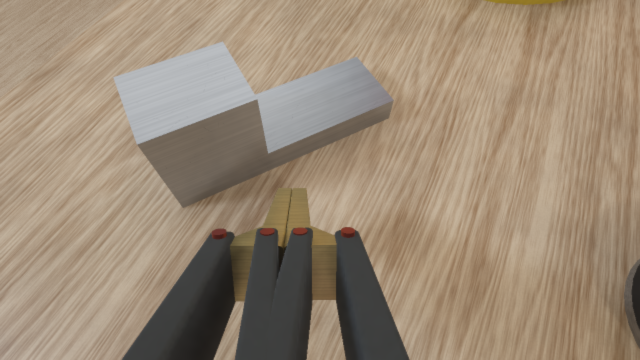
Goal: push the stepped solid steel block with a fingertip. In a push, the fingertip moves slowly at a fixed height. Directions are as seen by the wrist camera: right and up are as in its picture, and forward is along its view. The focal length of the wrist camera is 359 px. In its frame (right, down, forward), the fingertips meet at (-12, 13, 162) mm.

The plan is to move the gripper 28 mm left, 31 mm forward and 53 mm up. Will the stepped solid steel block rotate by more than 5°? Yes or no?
Yes
